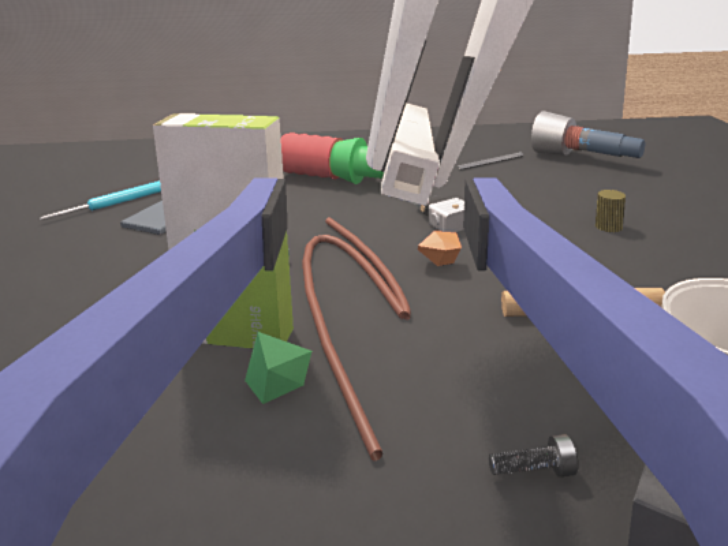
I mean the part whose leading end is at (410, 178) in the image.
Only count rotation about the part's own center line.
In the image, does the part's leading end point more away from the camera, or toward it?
Toward
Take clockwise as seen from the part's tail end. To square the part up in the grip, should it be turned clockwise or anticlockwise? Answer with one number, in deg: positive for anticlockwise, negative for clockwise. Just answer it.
5
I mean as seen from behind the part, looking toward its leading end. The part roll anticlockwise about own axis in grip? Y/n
No
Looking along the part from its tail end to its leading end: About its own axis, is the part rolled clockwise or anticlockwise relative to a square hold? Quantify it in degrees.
5 deg clockwise
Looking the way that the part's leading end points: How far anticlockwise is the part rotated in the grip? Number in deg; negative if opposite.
-5
